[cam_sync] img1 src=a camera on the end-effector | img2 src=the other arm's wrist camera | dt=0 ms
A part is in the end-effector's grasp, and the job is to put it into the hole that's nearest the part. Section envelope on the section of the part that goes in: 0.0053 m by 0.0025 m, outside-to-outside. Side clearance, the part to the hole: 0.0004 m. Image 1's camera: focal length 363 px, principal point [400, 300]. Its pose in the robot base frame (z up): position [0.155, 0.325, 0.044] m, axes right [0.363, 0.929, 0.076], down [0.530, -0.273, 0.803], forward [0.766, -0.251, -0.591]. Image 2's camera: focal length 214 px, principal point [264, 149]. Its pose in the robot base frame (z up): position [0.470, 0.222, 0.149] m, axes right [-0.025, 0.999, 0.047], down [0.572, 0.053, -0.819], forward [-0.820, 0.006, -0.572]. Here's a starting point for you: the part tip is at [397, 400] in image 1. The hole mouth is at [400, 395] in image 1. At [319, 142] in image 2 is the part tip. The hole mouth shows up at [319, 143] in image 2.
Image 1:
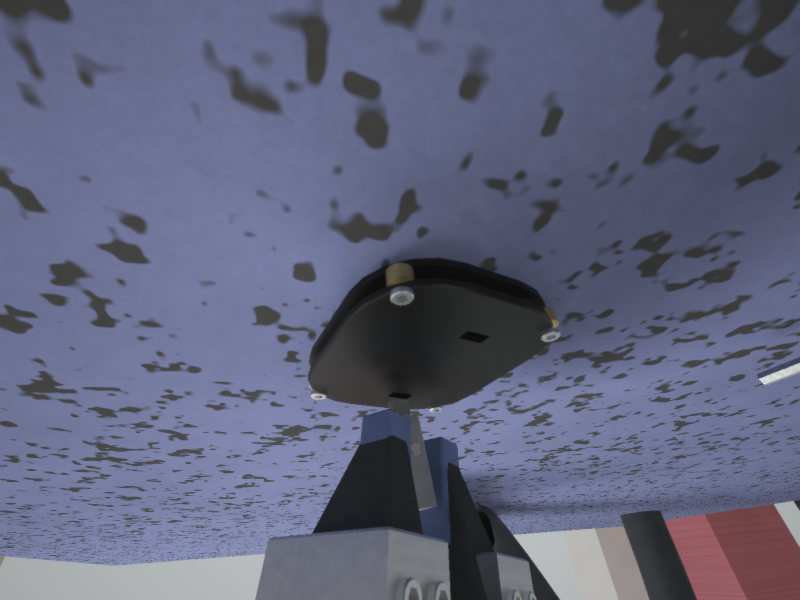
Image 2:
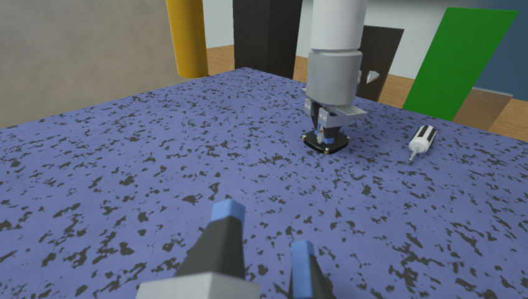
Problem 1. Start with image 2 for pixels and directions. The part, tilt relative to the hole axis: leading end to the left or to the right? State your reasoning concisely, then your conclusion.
Leading end at [319, 142]
10 mm back along its center line: [321, 136]
If it were straight, that would be at [320, 135]
The difference has a component of 0.9 px to the right
At about 0.85 px/mm, that's 0.9 / 0.85 = 1.1 mm
Its tail end leans asin(1.1 / 10) = 6° that way, so its leading end points to the left
Answer: Left

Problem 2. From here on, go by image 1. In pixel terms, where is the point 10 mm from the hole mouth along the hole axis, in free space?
[403, 432]

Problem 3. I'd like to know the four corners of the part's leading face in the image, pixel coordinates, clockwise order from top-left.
[387, 401], [392, 398], [408, 399], [402, 402]

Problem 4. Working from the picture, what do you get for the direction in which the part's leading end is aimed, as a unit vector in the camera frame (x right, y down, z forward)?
[-0.18, -0.83, 0.53]

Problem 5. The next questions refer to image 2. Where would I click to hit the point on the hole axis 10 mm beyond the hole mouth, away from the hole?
[321, 136]

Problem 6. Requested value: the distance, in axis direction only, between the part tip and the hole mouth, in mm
0.9 mm

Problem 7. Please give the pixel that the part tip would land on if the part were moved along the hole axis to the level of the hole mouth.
[319, 143]

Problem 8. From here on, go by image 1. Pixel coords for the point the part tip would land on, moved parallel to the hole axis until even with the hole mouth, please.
[397, 397]

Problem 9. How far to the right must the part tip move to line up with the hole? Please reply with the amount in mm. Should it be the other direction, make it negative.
0.8

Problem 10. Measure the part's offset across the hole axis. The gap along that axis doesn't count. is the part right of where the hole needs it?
no
